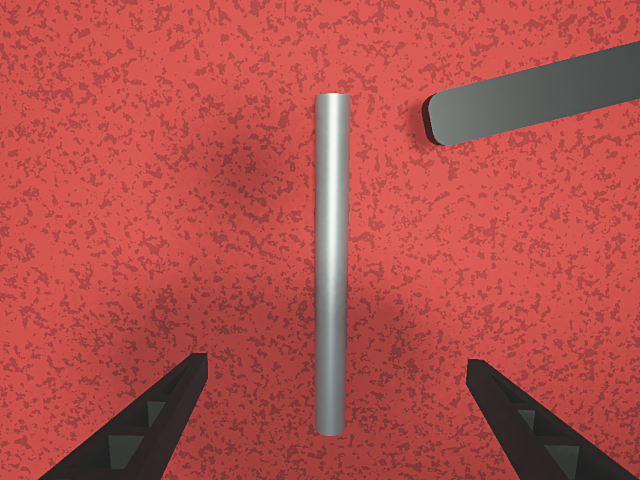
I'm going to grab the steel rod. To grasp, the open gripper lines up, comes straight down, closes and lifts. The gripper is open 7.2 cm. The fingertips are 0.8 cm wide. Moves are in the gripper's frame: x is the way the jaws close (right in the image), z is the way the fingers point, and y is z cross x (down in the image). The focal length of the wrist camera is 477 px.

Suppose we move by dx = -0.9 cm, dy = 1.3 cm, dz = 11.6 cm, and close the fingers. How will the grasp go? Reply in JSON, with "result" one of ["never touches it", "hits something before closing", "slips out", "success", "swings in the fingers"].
{"result": "success"}

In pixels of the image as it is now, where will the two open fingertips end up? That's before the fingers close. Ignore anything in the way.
(243, 287) and (381, 290)

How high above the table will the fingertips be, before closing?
0.6 cm

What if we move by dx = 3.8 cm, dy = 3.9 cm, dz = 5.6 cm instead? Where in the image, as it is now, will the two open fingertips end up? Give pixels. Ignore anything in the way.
(334, 394) and (510, 398)

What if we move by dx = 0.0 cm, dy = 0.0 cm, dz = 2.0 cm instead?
(222, 337) and (448, 342)
